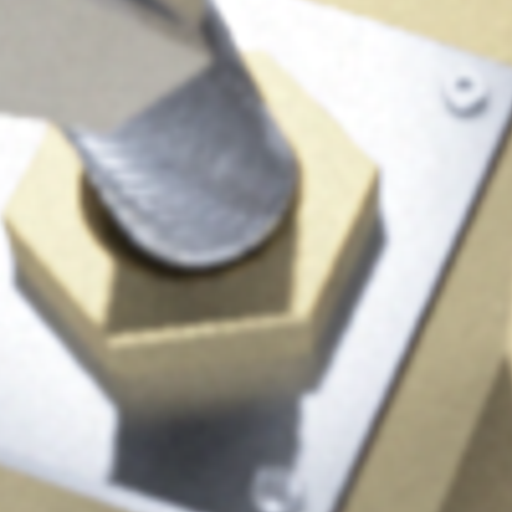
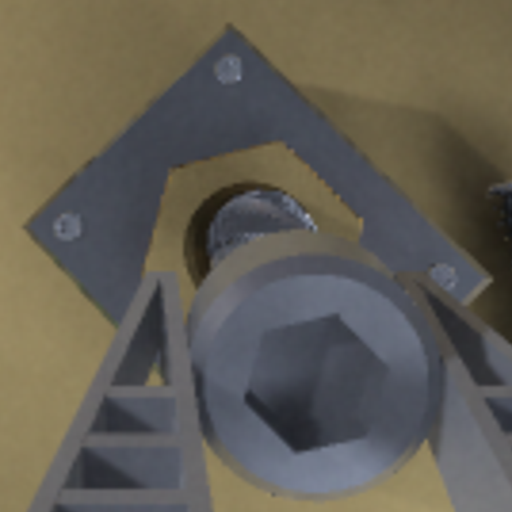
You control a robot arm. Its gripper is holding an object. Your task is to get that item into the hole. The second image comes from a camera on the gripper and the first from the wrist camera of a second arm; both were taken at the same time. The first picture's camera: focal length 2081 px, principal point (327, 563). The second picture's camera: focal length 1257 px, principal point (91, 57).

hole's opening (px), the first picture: (190, 186)
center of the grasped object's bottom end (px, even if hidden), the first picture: (206, 182)
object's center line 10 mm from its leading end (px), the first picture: (174, 128)
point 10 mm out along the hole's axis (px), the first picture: (181, 114)
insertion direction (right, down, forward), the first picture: [0.02, 0.43, 0.90]
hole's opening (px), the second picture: (251, 249)
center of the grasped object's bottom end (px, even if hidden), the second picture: (261, 242)
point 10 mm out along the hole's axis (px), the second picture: (250, 248)
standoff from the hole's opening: 1.9 mm
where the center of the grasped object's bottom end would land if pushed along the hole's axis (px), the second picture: (261, 242)
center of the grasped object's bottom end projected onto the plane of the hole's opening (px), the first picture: (207, 195)

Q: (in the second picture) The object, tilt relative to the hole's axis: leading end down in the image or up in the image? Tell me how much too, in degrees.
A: up, 14.0 degrees

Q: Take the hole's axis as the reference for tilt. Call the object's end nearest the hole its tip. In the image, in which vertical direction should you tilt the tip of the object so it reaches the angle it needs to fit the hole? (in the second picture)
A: Down

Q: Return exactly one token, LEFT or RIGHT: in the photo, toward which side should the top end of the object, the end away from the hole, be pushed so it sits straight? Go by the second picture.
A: LEFT

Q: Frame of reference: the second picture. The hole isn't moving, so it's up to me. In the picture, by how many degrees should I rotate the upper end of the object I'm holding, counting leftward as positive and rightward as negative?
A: 4.6°

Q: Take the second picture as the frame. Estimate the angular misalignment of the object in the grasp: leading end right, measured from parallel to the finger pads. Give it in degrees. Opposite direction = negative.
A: 2.9

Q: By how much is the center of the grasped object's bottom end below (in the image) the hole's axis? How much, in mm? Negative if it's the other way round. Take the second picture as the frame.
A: -1.0

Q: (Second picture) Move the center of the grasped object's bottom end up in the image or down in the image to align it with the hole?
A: down
